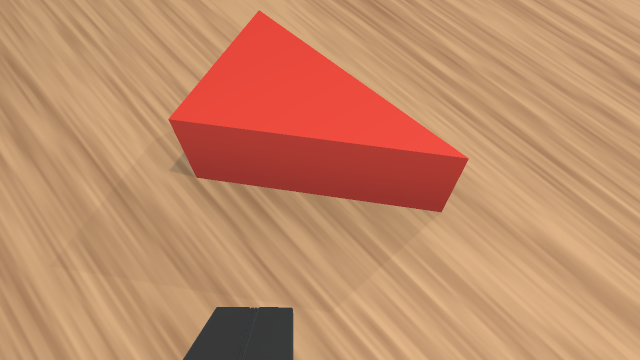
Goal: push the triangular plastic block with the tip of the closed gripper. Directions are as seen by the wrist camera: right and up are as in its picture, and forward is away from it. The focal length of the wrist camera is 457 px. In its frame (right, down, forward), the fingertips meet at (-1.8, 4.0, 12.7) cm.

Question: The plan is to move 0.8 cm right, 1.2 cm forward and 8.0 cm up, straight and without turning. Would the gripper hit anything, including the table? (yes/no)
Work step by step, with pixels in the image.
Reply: Path of the gripper's tip: (254, 324) to (285, 50)
Height above the table: 1.1 cm to 3.9 cm
After 4.6 cm, a finger hits the triangular plastic block at (307, 144).
Answer: yes
